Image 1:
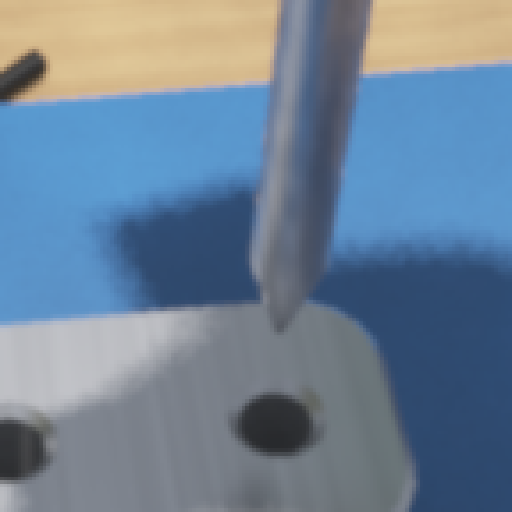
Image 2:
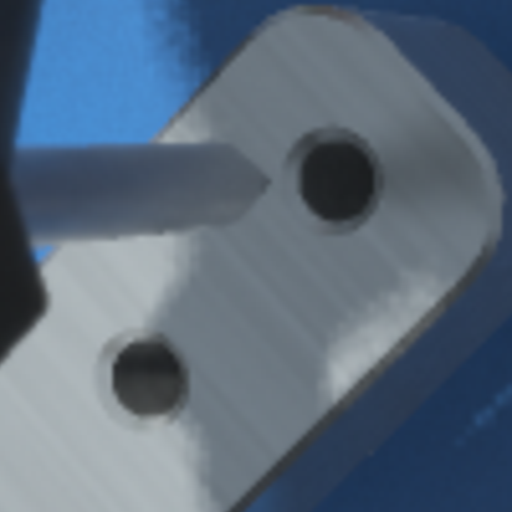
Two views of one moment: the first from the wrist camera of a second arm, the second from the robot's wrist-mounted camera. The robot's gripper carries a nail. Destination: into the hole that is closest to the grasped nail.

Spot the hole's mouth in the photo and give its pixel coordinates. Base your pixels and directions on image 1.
[276, 416]
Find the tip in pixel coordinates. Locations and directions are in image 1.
[278, 330]
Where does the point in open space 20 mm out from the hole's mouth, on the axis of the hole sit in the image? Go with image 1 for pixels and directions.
[299, 264]
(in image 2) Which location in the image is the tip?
[264, 181]
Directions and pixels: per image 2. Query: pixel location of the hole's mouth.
[331, 181]
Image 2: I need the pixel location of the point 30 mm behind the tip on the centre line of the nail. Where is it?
[75, 194]
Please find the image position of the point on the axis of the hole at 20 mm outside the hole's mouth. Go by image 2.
[228, 188]
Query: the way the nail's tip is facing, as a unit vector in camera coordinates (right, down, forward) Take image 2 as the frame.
[0.34, -0.10, 0.93]
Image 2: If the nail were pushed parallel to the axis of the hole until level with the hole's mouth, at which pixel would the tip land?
[318, 178]
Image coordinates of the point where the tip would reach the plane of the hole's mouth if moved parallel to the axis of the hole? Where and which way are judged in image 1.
[267, 408]
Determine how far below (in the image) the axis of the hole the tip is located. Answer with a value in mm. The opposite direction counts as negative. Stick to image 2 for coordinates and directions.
-0.3
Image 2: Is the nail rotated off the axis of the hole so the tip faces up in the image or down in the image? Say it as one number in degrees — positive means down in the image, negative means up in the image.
0
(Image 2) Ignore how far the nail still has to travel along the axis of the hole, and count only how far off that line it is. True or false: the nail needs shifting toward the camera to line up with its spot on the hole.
True
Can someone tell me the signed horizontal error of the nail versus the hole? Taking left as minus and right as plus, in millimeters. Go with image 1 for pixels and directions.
-0.8 mm
